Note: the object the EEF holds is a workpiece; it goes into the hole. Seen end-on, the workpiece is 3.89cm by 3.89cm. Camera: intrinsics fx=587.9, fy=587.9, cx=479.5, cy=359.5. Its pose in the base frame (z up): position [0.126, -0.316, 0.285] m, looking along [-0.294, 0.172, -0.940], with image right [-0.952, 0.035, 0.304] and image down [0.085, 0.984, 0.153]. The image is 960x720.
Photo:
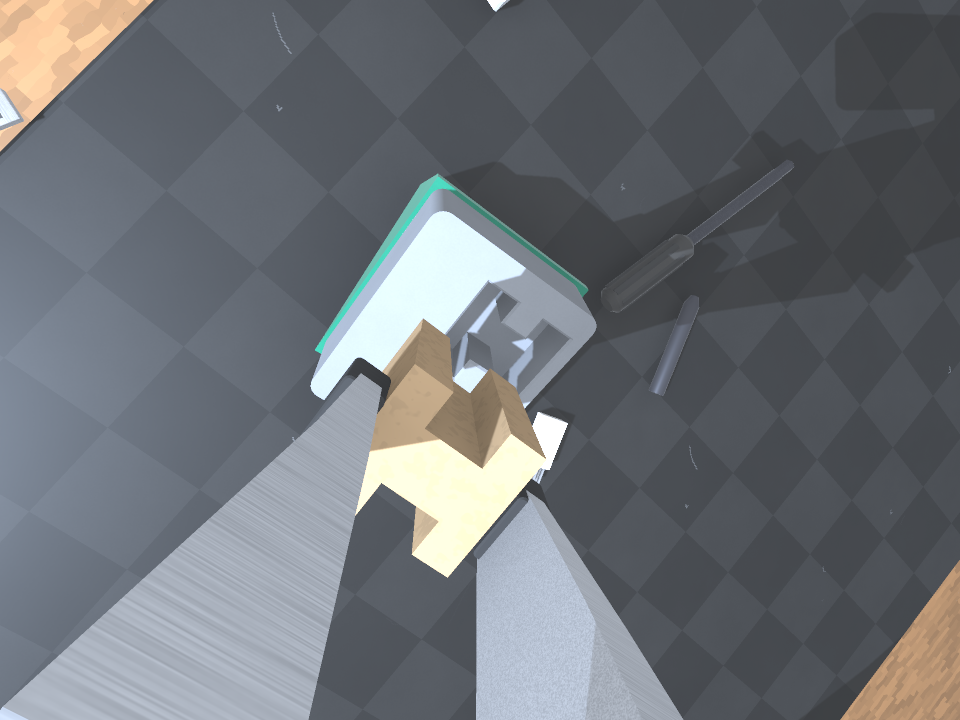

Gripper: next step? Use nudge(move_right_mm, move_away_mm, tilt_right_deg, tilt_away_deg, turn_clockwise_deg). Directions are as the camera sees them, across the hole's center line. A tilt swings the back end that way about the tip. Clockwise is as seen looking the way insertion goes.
nudge(25.1, 8.7, -1, 15, -1)

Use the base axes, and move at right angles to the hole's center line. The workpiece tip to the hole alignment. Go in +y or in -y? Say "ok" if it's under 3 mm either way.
+y

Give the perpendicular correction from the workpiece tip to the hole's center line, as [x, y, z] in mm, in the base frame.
[-25.3, 6.7, 4.2]

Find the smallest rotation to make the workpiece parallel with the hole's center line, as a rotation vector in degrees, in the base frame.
[-15, 0, 4]

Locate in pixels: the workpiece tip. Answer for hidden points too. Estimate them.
(434, 398)

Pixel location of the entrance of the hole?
(497, 350)

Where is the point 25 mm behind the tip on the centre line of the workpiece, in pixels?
(433, 423)

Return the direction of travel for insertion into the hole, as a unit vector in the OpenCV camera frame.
[-0.07, -0.48, 0.87]

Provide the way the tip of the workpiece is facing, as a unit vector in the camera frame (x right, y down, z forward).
[-0.06, -0.24, 0.97]

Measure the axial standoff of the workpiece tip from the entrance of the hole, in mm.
45.3 mm

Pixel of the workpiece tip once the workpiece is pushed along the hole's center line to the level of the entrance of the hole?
(435, 337)

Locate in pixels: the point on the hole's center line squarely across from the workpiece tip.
(510, 411)
